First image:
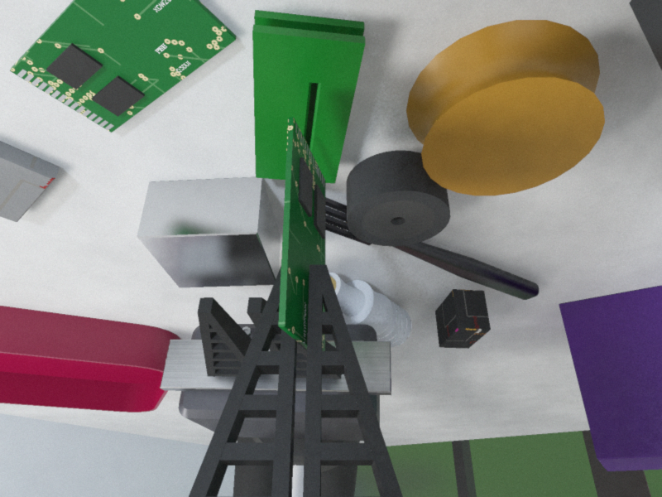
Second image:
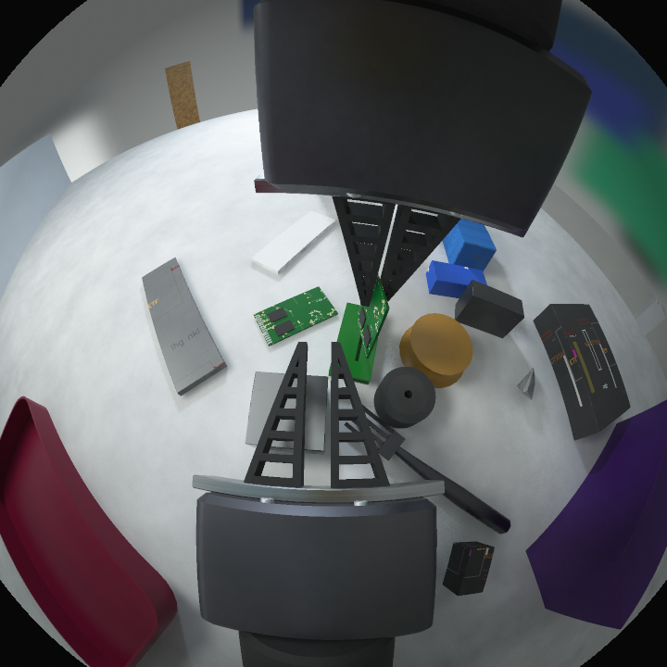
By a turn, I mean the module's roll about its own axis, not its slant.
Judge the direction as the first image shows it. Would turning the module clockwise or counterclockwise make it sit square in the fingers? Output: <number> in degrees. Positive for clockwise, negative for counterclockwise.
16
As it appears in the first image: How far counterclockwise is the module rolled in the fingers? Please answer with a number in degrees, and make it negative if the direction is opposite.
16
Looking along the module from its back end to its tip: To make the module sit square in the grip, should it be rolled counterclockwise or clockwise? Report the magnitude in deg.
Clockwise, 16°
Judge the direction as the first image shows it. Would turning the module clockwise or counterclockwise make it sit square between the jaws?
Clockwise
